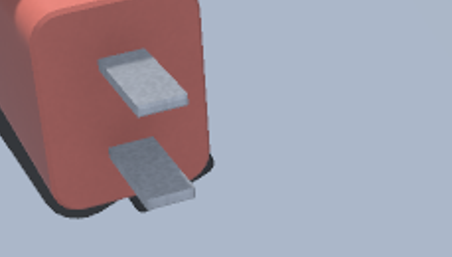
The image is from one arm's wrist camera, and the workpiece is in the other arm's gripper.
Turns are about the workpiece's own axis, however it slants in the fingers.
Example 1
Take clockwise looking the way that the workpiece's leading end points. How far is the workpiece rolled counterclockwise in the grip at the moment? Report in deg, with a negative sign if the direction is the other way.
21.3

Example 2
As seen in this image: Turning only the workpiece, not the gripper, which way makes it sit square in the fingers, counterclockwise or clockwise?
counterclockwise
